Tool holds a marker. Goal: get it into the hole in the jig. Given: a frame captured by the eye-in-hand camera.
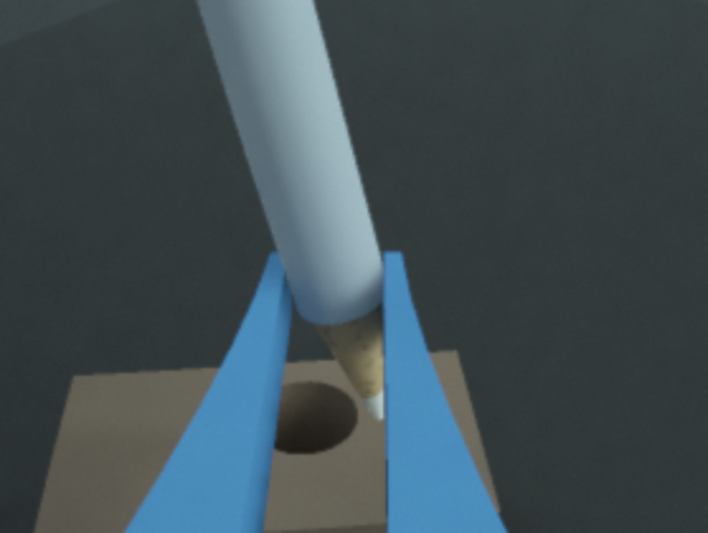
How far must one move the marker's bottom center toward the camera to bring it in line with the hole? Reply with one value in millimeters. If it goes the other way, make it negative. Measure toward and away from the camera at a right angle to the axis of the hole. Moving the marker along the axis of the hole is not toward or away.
-5
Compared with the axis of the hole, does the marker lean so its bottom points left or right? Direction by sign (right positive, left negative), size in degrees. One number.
11.9
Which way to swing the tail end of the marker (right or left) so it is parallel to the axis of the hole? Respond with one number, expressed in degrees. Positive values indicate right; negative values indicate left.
11.9
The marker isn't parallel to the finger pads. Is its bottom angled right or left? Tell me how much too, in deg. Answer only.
12.8 degrees right
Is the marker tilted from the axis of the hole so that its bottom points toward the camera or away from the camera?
toward
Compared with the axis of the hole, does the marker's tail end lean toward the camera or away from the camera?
away
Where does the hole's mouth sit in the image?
(304, 416)
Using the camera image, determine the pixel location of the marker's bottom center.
(378, 417)
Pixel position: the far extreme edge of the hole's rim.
(304, 381)
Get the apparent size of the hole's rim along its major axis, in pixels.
107
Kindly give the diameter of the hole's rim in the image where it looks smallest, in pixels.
73
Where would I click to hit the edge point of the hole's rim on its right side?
(358, 413)
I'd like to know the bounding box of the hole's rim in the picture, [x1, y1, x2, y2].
[251, 381, 358, 454]
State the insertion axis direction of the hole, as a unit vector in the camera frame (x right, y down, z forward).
[0.01, 0.82, 0.57]
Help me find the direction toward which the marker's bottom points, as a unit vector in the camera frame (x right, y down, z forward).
[0.22, 0.81, 0.54]
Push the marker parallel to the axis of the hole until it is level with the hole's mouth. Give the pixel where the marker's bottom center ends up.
(379, 429)
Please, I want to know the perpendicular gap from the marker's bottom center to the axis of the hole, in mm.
15
